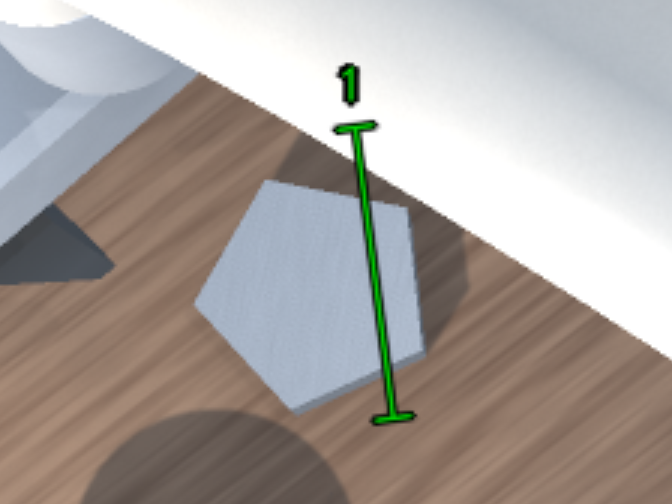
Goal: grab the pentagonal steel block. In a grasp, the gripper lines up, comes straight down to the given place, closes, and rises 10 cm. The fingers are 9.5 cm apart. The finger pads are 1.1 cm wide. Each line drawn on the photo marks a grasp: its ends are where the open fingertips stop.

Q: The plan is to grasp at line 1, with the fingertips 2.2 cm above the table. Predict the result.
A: The fingers miss it, and close on air.
